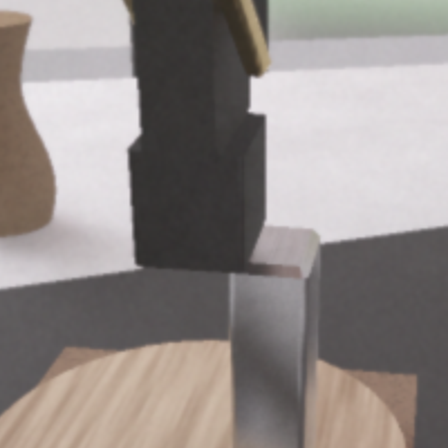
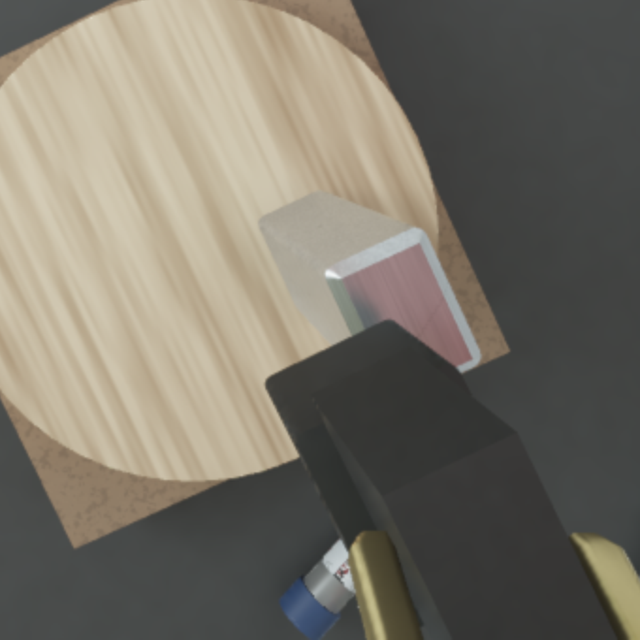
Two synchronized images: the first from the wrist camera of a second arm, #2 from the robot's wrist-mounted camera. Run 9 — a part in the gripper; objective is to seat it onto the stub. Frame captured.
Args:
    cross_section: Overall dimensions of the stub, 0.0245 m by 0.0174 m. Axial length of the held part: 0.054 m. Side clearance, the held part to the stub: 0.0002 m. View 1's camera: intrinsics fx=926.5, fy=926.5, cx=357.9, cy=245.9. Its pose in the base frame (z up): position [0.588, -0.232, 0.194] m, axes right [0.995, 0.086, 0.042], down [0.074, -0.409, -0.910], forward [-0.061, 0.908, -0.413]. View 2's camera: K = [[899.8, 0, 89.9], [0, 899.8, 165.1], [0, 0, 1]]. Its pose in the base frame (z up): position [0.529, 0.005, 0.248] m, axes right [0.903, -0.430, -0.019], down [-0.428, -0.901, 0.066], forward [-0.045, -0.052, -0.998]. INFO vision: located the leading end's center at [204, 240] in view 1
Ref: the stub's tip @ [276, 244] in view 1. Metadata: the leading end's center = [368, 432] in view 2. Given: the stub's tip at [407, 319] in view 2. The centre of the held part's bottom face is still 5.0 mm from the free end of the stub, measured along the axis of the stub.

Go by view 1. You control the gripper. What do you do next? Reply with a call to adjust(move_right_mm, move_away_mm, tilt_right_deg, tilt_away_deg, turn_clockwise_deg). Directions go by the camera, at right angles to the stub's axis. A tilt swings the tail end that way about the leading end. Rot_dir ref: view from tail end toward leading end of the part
adjust(15.6, 8.7, 0, 0, 1)
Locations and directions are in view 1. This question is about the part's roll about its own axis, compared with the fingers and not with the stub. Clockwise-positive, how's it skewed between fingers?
-27°
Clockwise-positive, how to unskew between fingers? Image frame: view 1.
+27°
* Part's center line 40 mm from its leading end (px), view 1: [198, 51]
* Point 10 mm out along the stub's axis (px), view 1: [277, 202]
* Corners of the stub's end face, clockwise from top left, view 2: [341, 278], [419, 242], [473, 359], [395, 394]
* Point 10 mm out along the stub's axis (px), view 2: [430, 335]
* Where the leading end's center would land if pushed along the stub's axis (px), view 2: [359, 420]
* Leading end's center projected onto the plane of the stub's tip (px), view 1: [205, 262]
